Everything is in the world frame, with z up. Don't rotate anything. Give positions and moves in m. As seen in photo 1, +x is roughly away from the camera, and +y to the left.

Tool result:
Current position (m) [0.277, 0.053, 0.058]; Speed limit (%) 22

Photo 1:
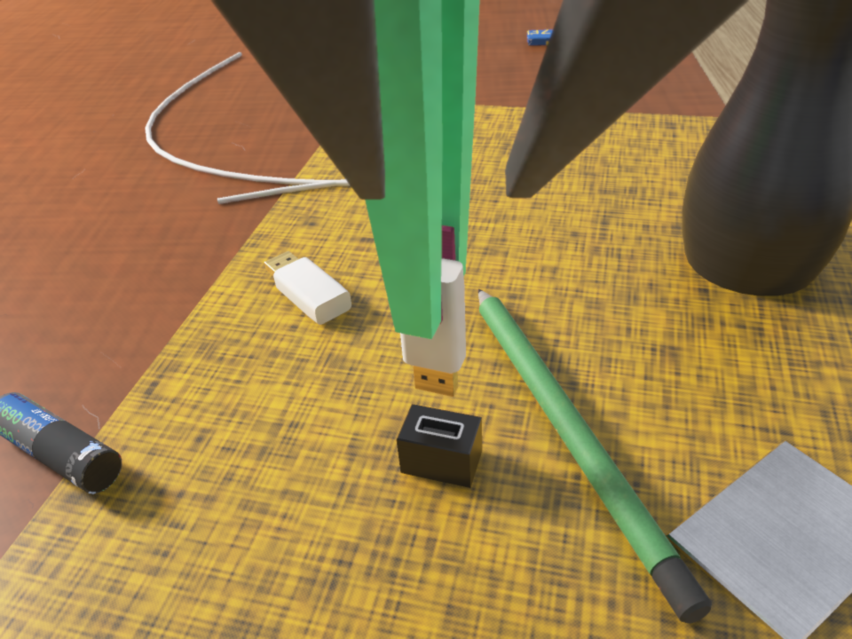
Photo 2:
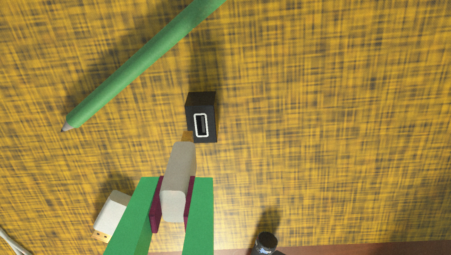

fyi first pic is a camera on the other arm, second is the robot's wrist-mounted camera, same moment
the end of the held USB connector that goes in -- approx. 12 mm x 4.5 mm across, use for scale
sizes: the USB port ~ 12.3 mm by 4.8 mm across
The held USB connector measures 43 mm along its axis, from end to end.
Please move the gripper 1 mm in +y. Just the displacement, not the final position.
[0.000, 0.001, 0.000]
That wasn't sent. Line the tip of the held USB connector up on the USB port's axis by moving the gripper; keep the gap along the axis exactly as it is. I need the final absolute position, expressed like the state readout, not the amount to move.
[0.272, 0.053, 0.058]
